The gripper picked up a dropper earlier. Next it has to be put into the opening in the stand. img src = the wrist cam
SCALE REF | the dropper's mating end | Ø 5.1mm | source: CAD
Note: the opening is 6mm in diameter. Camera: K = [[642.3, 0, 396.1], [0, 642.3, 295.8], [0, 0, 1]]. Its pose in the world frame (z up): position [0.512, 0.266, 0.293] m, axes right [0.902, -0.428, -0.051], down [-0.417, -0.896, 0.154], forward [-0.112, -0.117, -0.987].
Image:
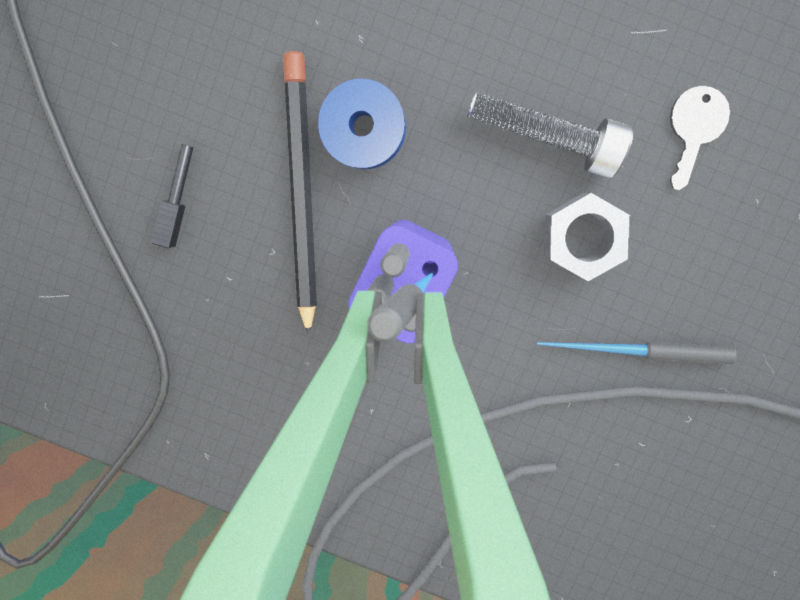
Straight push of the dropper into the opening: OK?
No. Swing the dropper's back end 7° to the right, pivoting on its leading end. Shift the dropper 1.5 mm toward the top of the picture. Then slide it straight in.
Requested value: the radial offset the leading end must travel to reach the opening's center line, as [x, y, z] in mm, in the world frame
[0.3, 1.5, 0.0]
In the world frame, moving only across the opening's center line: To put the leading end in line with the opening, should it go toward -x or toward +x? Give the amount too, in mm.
+x, 0.3 mm
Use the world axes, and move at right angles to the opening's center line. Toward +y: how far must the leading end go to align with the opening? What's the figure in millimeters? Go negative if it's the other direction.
1.5
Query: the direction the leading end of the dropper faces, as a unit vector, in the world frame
[0.11, -0.04, -0.99]
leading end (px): [431, 274]
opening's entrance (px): [430, 269]
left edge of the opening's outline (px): [421, 268]
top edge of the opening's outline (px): [430, 260]
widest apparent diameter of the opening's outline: 17 px
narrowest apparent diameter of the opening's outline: 16 px
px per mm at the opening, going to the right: 2.8
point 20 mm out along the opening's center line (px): [430, 275]
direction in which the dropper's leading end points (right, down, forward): [0.17, -0.16, 0.97]
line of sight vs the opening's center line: 6°
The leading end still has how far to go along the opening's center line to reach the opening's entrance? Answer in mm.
Can't tell exactly from nearly end-on: probably 0 to 20 mm. A look from the side would settle it.
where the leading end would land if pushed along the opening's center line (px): [431, 273]
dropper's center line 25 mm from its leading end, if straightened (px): [431, 284]
